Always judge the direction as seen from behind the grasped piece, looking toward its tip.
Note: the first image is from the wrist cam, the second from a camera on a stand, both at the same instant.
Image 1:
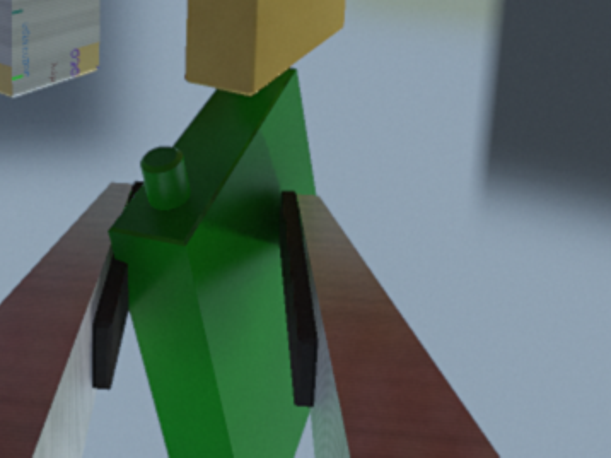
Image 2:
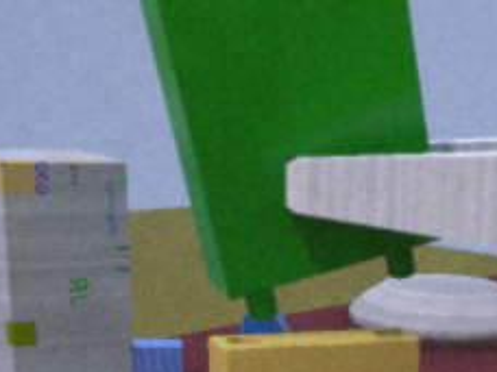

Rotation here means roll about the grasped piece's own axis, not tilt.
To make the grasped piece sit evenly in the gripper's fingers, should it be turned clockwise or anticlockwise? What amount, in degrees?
22° clockwise
